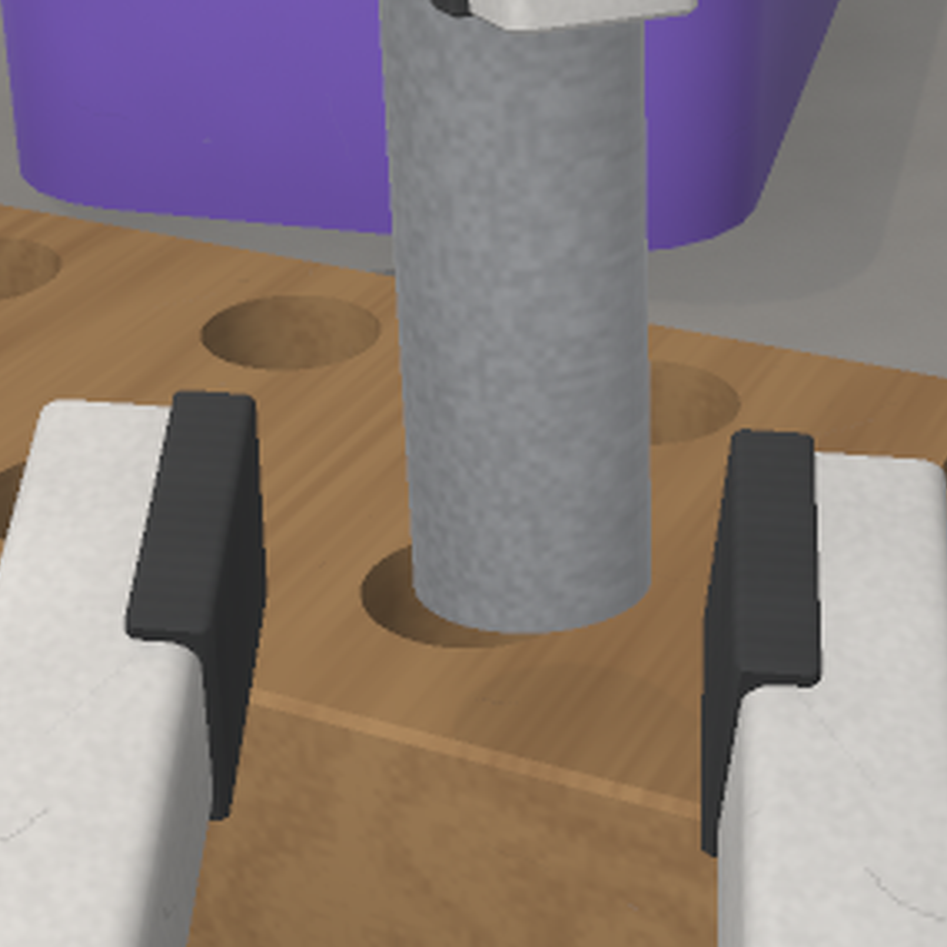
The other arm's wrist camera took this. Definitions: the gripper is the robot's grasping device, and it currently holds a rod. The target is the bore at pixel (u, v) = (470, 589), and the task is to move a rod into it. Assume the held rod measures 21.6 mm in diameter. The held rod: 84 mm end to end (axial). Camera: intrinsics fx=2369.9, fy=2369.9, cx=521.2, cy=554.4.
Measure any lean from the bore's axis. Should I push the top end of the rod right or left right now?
Right
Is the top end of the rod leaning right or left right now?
Left
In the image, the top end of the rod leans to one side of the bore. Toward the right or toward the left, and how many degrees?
Toward the left, 2°
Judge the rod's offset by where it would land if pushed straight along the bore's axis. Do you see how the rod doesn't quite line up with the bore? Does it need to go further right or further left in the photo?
It needs to go further left.
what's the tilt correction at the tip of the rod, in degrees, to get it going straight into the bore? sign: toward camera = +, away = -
-5°
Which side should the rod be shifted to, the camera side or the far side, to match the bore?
The far side, 18.9 mm.
